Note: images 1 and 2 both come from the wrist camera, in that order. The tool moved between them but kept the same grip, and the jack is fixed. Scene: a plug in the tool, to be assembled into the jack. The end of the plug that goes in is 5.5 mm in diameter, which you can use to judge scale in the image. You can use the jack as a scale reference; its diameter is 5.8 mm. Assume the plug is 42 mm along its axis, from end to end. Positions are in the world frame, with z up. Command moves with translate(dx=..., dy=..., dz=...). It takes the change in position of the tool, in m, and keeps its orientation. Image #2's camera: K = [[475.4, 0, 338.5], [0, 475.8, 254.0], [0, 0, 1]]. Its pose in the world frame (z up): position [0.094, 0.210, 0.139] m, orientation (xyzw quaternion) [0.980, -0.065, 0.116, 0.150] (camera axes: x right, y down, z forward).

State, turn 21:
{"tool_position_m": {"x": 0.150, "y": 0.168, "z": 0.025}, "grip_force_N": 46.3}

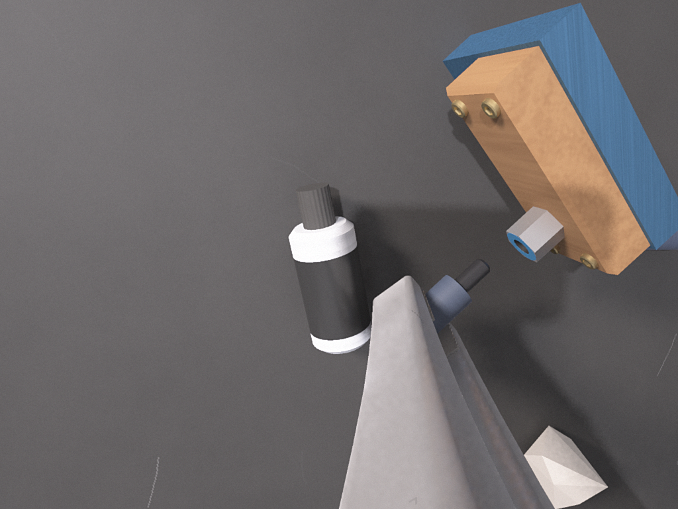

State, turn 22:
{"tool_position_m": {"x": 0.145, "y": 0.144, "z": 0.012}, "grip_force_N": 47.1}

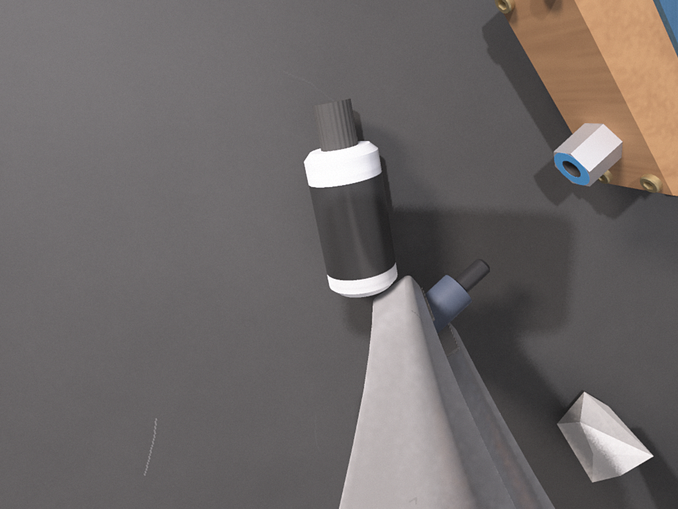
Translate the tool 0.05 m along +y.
translate(dx=0.000, dy=0.050, dz=0.000)
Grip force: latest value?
47.1 N
